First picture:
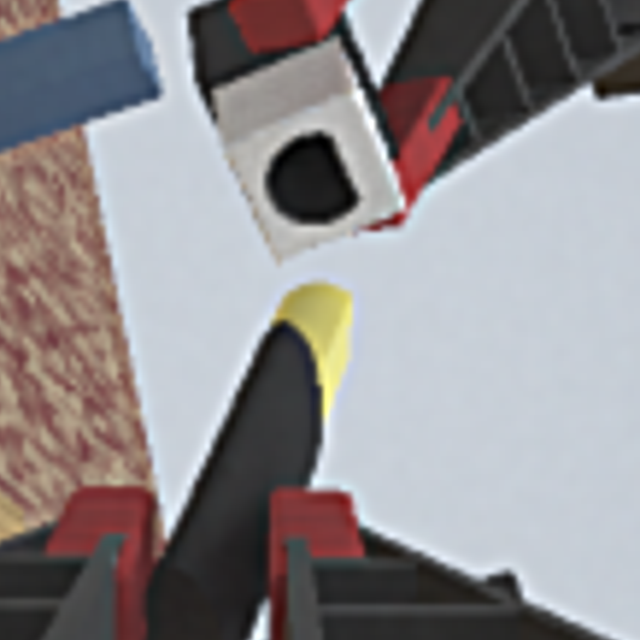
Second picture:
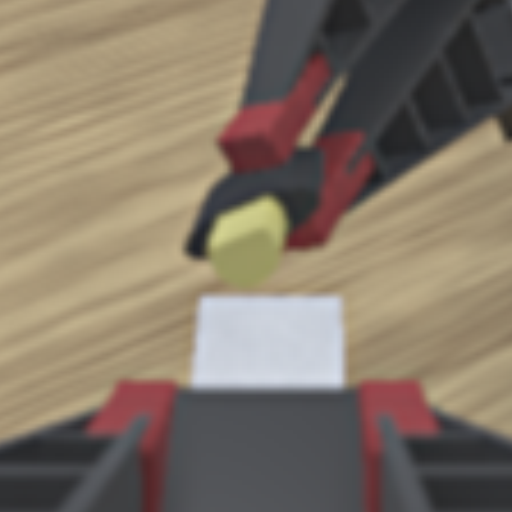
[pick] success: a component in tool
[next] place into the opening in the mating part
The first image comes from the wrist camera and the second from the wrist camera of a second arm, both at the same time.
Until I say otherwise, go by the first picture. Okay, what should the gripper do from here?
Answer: Swing the component's tail end 22° right and 2° towards the camera, pivoting on its tip. Roll it 24° counterclockwise, as seen from its tail end. Move the component 2.6 mm right and 4.7 mm towards the camera. Then guide it straight in.
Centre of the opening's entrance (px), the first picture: x=316, y=180
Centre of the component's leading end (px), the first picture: x=325, y=319
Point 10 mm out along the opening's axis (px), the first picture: x=326, y=221
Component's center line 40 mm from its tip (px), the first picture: x=203, y=609
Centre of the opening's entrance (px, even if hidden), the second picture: x=272, y=345
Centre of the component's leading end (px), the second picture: x=244, y=254
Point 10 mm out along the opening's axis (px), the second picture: x=273, y=290
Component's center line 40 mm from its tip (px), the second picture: x=262, y=184
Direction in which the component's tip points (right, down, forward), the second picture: [-0.03, 0.28, -0.96]
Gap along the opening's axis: 21.2 mm
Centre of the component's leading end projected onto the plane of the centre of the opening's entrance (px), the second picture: x=237, y=366
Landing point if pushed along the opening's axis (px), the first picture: x=302, y=222
